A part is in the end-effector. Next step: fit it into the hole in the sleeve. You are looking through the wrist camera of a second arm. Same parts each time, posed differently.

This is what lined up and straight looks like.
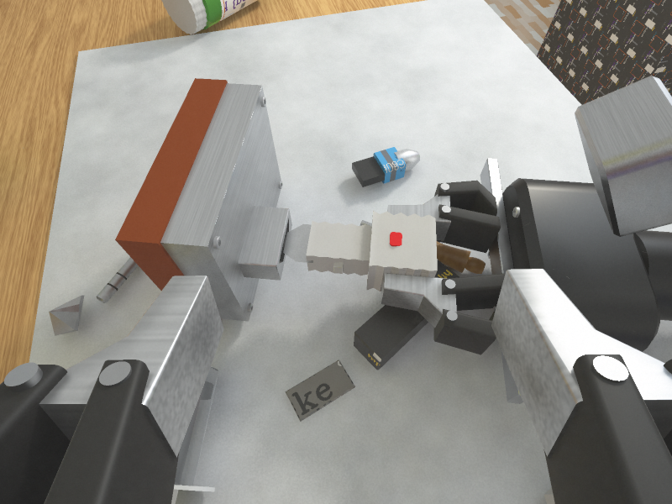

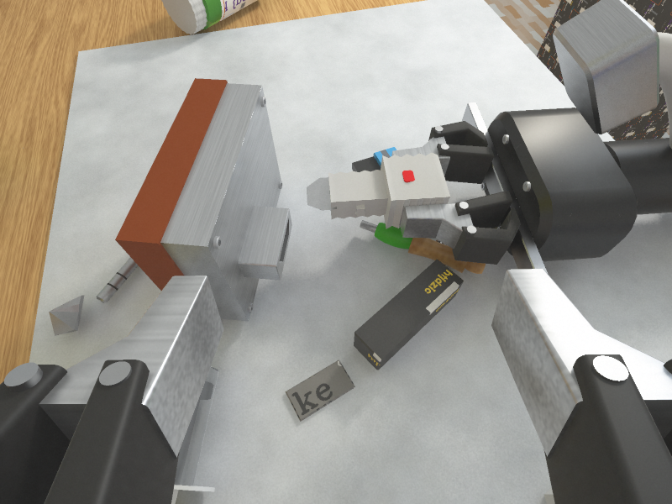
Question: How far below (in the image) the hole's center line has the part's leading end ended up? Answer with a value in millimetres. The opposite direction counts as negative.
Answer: -25.0

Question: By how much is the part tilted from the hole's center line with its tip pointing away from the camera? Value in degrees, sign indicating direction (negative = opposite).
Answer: -7

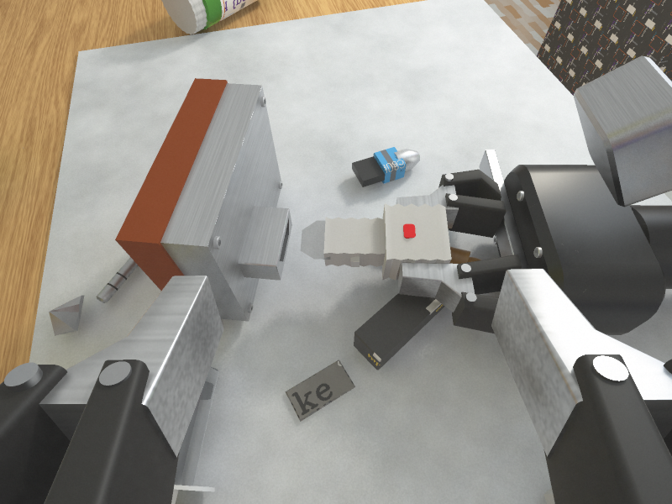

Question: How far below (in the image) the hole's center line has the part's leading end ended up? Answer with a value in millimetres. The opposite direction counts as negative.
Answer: -1.8

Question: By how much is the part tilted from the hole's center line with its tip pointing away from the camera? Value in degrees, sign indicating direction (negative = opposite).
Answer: -2

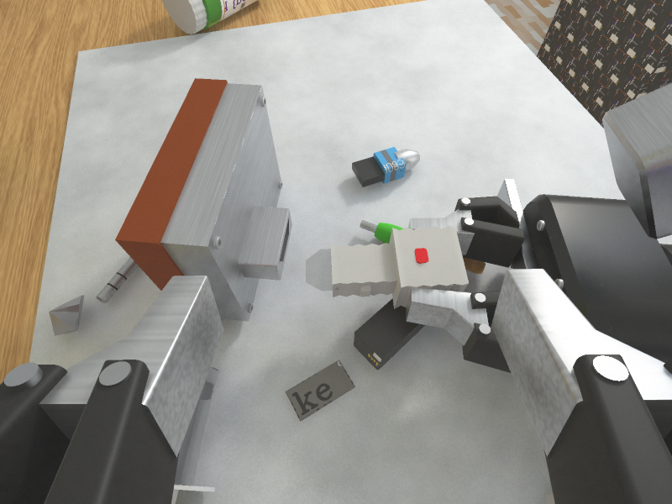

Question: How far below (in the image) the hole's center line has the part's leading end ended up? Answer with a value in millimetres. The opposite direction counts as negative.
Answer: 13.3

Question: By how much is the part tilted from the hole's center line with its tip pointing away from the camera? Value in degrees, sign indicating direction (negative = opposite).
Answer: -5

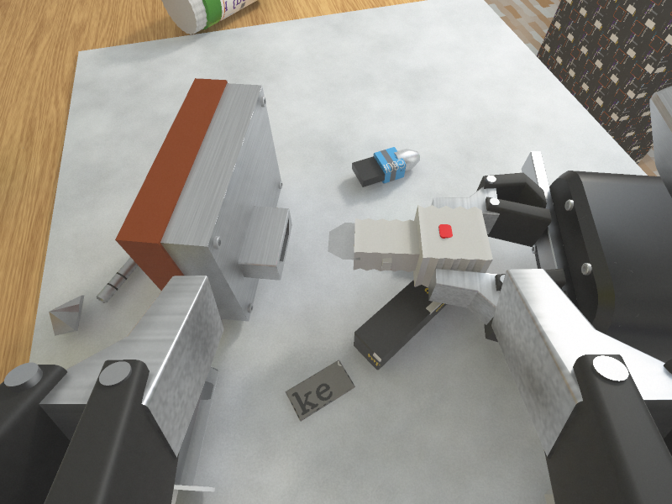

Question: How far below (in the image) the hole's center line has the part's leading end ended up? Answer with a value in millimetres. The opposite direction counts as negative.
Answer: -2.2

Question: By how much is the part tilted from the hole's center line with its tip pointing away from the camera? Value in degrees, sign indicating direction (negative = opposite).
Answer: -2

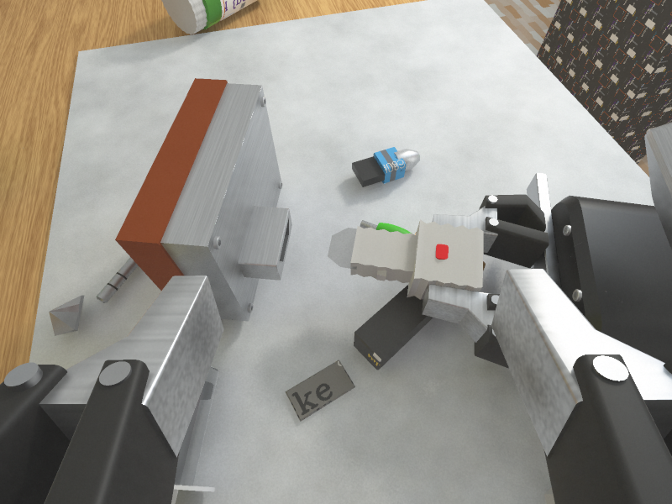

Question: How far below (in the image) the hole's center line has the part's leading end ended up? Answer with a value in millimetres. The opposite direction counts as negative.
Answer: -0.2

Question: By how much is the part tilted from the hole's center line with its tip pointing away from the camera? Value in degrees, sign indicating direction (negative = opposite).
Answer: 3

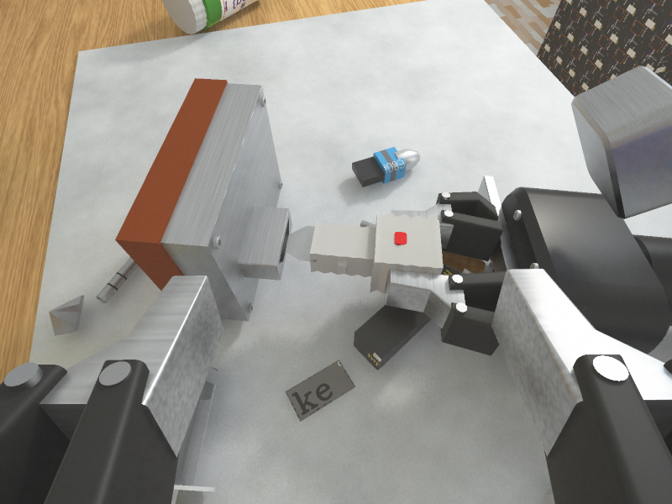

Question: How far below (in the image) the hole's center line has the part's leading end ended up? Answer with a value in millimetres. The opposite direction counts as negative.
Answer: 0.1

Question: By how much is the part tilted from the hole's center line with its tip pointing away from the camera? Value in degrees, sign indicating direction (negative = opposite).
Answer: -1
